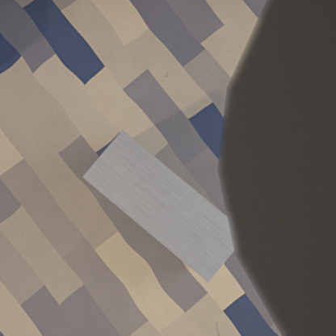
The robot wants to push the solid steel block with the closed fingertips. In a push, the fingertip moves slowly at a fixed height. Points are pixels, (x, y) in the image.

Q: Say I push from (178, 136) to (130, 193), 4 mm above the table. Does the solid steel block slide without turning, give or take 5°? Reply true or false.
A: false
